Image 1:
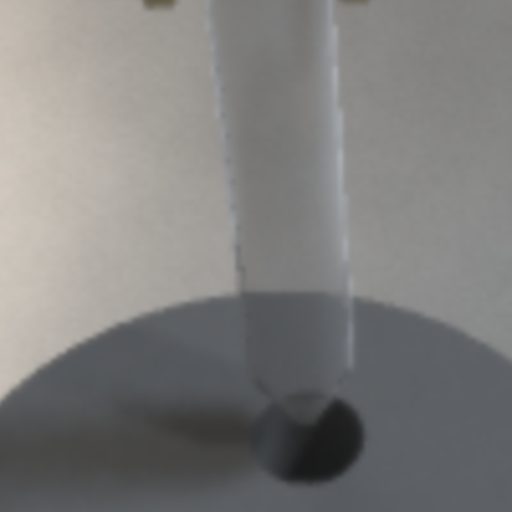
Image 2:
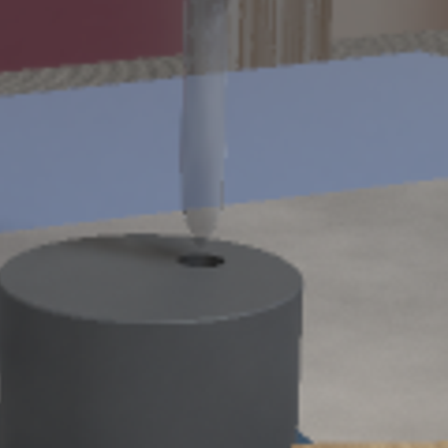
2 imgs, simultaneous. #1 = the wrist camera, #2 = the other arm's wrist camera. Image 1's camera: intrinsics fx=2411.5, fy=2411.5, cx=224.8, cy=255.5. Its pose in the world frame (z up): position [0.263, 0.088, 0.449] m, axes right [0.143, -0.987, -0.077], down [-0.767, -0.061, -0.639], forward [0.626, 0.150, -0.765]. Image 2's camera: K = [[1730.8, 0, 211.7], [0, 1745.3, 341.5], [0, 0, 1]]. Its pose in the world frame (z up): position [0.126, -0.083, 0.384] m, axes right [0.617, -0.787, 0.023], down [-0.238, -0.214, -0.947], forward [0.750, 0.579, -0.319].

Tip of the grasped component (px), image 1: (305, 415)
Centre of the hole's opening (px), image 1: (307, 437)
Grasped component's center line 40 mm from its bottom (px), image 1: (273, 51)
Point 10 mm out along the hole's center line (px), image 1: (300, 360)
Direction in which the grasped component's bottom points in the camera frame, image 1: [0.08, 0.64, 0.77]
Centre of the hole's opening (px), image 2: (201, 260)
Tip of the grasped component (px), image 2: (201, 244)
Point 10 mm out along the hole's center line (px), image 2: (202, 208)
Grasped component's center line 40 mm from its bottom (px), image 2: (205, 27)
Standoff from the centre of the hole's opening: 3 mm
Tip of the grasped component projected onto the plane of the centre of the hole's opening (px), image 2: (200, 261)
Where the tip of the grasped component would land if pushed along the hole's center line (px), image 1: (307, 438)
